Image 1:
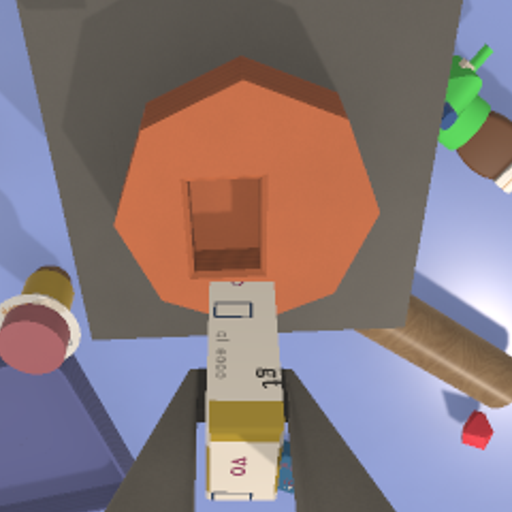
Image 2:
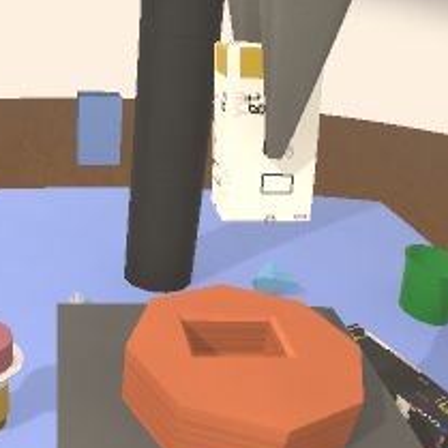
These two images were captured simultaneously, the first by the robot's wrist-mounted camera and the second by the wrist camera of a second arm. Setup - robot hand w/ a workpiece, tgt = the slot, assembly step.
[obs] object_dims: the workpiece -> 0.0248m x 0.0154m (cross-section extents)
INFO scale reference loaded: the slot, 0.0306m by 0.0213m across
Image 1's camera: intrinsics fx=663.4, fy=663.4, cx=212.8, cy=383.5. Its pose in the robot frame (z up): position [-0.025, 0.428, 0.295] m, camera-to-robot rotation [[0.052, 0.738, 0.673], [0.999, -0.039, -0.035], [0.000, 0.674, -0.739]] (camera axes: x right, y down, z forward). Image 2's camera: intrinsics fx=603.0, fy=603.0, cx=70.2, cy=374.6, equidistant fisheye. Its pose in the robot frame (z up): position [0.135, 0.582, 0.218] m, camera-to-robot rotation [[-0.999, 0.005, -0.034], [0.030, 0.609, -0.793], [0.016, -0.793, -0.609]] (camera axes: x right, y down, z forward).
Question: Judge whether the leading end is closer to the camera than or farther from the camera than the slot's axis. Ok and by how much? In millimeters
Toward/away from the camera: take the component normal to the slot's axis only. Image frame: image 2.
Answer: Closer, 3.2 mm

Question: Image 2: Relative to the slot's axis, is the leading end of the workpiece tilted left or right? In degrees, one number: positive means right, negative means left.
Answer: 4.6

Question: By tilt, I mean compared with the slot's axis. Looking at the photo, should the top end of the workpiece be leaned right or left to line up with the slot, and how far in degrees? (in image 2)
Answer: Right, 4.6°

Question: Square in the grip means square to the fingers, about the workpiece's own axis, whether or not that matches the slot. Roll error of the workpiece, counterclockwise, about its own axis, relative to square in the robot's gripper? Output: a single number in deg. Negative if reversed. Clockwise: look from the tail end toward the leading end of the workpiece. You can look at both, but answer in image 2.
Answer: 0.0

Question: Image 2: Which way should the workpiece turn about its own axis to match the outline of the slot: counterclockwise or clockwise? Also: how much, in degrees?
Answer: Counterclockwise, 3.0°
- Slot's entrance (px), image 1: (226, 229)
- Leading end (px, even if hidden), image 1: (240, 318)
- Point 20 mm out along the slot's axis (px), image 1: (227, 265)
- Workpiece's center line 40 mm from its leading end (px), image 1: (242, 442)
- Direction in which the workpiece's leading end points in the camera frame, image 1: [0.02, -0.73, 0.68]
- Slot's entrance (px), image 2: (236, 334)
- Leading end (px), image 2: (259, 212)
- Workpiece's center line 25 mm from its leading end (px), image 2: (264, 126)
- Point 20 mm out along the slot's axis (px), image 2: (247, 279)
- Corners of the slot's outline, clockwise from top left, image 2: (184, 316), (270, 317), (290, 354), (196, 353)
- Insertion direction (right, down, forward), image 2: [-0.02, 0.79, 0.61]
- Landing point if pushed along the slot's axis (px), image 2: (235, 339)
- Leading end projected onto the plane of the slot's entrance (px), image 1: (236, 232)

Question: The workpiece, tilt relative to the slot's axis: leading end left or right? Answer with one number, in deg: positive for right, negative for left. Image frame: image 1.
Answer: 1.1
